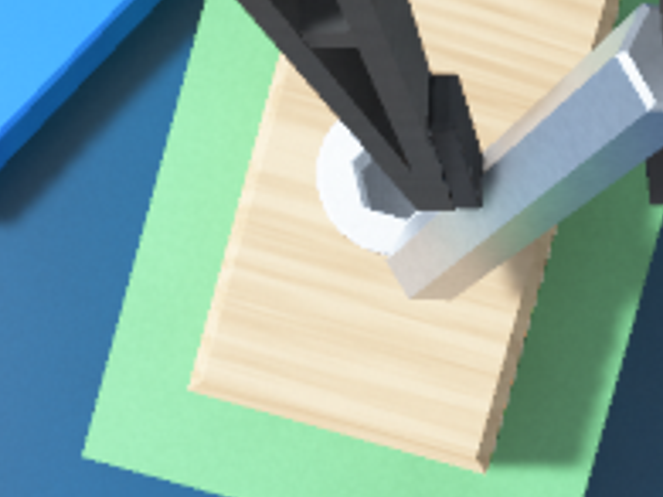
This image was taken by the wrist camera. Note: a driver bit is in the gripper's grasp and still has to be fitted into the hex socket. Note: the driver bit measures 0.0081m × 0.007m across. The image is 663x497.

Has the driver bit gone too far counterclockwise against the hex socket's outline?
Yes

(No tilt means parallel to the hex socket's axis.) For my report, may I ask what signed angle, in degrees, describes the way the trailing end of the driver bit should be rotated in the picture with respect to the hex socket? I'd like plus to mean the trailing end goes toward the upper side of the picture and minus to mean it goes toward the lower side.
-10.2°

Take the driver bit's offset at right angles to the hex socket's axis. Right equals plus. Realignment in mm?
-3 mm

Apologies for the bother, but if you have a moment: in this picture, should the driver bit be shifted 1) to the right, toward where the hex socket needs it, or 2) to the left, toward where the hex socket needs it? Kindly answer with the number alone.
2

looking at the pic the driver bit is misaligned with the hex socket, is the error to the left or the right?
to the right

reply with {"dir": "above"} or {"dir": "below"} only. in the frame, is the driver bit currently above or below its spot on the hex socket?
{"dir": "below"}

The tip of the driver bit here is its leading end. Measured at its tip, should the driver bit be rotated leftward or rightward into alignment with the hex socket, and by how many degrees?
Rightward, 18.8°

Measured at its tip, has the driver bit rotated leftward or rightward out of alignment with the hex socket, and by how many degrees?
Leftward, 18.8°

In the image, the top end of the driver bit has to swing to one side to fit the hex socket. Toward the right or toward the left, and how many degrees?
Toward the left, 18.8°
